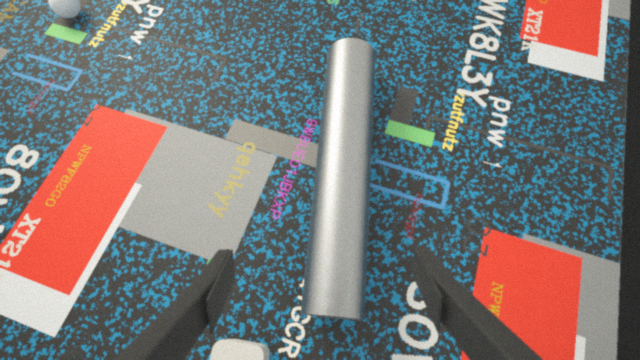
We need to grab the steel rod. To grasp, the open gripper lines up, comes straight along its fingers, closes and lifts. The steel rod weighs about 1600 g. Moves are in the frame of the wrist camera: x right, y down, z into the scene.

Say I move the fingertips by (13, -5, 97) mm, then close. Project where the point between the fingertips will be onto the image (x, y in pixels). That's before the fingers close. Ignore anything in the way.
(341, 221)

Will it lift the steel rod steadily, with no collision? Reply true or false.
false
